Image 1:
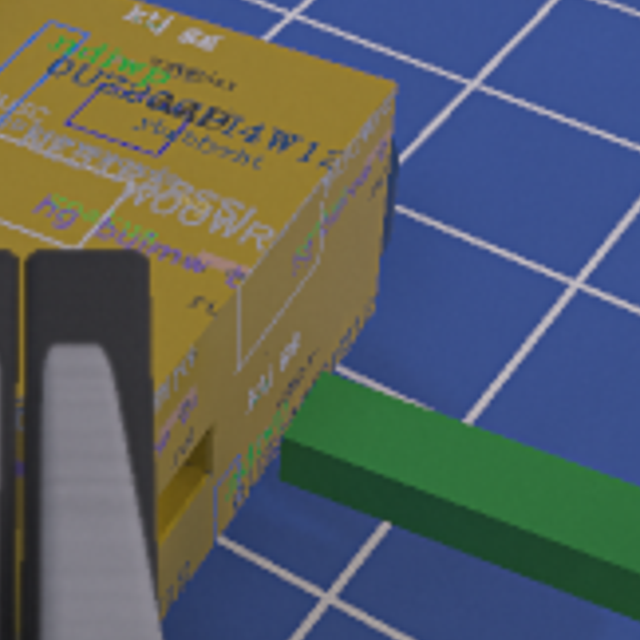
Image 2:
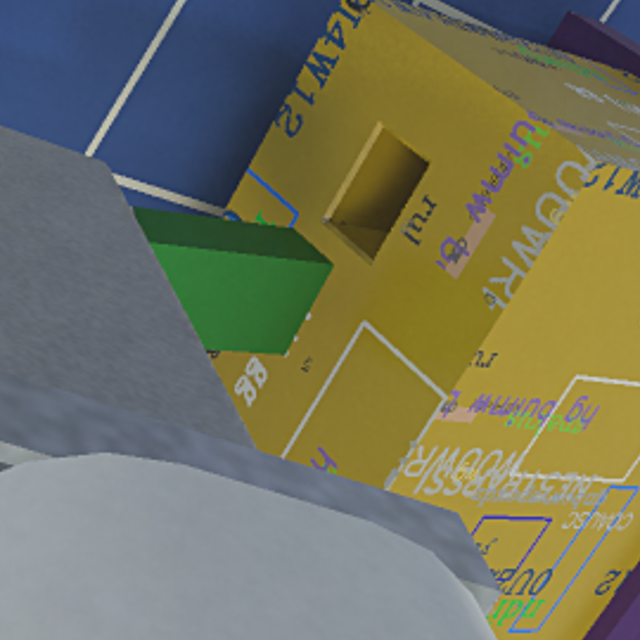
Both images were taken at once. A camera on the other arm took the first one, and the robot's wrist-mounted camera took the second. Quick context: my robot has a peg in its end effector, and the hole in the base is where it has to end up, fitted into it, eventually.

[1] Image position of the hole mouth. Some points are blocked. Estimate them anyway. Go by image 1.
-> (186, 484)
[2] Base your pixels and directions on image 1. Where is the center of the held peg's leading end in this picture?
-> (300, 424)
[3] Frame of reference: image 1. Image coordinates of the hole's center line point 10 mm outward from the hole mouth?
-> (256, 514)
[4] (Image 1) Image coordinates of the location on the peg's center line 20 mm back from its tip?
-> (447, 480)
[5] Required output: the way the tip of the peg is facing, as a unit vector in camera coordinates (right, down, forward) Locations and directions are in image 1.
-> [-0.88, -0.28, 0.38]
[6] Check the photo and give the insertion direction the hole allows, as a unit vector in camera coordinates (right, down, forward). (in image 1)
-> [-0.86, -0.29, 0.41]
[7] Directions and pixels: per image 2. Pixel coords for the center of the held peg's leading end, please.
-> (289, 291)
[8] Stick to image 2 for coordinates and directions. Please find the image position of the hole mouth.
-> (374, 192)
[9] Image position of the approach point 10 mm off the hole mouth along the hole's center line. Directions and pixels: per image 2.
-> (320, 181)
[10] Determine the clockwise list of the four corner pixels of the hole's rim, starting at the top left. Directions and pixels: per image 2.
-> (379, 126), (427, 163), (369, 259), (325, 220)
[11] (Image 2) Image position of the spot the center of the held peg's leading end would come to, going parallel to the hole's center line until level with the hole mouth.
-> (342, 299)
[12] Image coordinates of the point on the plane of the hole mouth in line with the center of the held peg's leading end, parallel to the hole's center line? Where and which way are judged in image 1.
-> (234, 398)
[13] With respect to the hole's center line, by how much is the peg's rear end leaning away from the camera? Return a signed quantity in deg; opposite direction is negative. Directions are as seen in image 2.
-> 1
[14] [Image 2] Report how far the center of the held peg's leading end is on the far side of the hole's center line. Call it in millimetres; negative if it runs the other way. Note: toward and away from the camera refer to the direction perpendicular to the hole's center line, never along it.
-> 2
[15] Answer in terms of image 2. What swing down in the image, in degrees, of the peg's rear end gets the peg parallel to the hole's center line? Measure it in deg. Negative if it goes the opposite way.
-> -2
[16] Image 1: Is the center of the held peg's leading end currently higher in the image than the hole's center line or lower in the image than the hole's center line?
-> Higher
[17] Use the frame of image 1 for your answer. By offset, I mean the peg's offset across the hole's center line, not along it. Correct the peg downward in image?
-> Yes
